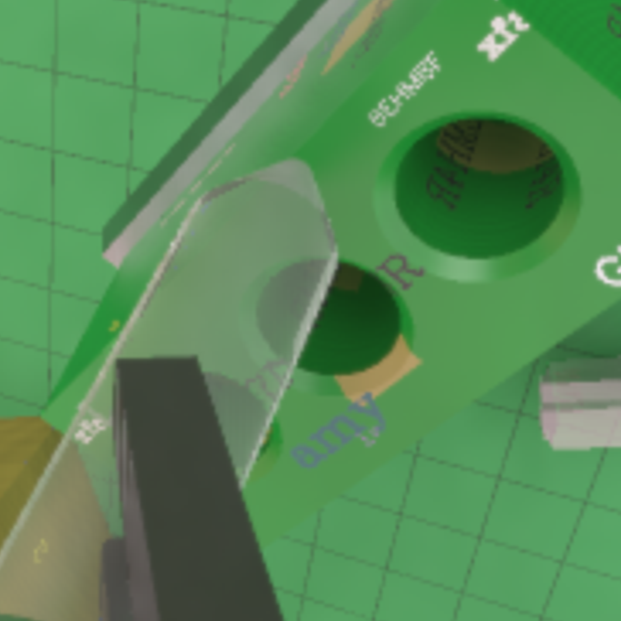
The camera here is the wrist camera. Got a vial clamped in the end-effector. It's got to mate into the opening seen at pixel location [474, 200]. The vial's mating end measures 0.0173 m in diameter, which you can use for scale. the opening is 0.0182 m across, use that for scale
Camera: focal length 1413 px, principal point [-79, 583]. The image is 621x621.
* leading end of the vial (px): [293, 175]
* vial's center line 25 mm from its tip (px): [233, 298]
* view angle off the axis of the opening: 33 degrees
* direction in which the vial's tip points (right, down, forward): [0.41, -0.70, 0.59]
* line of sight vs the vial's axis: 33 degrees
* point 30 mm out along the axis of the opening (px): [424, 366]

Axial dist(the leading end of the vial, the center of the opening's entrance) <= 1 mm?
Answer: yes
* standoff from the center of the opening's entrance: 0.2 mm
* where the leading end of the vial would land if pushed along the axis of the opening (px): [294, 174]
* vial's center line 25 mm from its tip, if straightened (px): [237, 303]

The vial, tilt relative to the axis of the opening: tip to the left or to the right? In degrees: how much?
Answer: 1 degree right

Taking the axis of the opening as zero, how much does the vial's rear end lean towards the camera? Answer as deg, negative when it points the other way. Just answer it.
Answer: 1

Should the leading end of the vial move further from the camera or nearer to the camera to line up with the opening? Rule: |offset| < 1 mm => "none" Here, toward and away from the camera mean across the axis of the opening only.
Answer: nearer

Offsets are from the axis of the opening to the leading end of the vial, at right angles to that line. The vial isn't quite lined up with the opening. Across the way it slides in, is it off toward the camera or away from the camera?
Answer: away
